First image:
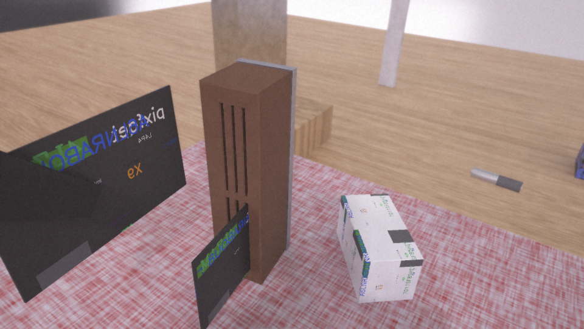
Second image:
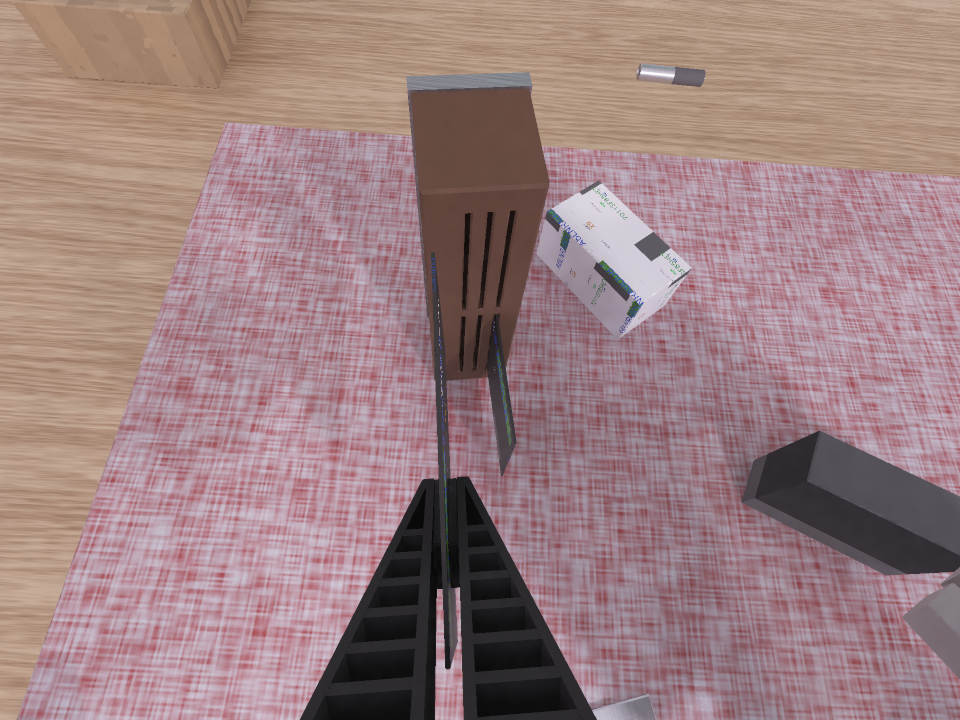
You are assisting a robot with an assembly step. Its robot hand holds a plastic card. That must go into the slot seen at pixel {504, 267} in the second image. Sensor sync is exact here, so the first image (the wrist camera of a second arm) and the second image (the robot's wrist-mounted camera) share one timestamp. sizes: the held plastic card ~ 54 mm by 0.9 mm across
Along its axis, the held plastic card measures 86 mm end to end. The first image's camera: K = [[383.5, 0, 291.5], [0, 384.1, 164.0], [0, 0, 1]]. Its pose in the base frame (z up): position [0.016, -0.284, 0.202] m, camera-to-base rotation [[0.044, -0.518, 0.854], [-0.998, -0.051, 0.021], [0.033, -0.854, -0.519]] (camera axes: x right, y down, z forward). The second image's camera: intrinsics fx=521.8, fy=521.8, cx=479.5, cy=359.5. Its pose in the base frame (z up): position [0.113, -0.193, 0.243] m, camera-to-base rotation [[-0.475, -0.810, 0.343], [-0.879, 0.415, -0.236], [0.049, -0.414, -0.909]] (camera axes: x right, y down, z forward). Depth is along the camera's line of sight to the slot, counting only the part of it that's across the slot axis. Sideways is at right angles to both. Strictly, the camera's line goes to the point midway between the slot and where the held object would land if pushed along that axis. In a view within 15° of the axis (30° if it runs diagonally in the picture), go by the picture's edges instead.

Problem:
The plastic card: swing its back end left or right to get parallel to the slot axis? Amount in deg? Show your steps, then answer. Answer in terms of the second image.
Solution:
Leading end at [439, 308]
50 mm back along its center line: [446, 485]
If it were straight, that would be at [455, 484]
The difference has a component of 9.6 px left
At about 4.07 px/mm, that's 9.6 / 4.07 = 2.4 mm
Its back end leans asin(2.4 / 50) = 3° that way, so its leading end points right
Answer: 3° right

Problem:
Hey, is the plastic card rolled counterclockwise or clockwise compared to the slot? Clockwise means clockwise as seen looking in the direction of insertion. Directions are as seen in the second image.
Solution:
counterclockwise

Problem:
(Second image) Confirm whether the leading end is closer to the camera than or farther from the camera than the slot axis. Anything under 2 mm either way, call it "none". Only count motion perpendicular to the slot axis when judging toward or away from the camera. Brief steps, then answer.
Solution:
The second image: leading end at [439, 308], slot at [504, 267]
The first image: leading end at [178, 137], slot at [244, 155]
Let g be the gap along the axis, d the offset away from the second image's camera, and s the offset to the right in the second image
s ≈ -21.5 mm
In the second image it looks 8.4 mm out along the axis: 0.83 g + 0.55 d + 0.04 s = 8.4
In the first image it looks -27.8 mm across the axis (down is positive): 0.75 d + 0.67 s = -27.8
Solving: g = 23.0 mm, d = -17.9 mm
Answer: closer
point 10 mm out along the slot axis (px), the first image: [234, 164]
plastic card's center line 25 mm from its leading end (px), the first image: [139, 160]
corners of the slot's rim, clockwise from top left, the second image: [510, 213], [515, 213], [500, 307], [495, 307]
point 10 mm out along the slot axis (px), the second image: [508, 292]
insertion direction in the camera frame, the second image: [-0.11, -0.91, 0.41]
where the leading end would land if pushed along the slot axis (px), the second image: [432, 242]
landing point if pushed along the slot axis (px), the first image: [206, 120]

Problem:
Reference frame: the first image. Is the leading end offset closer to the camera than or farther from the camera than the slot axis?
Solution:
farther

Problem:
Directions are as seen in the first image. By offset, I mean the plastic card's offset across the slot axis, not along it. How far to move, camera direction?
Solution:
6.7 mm toward the camera.
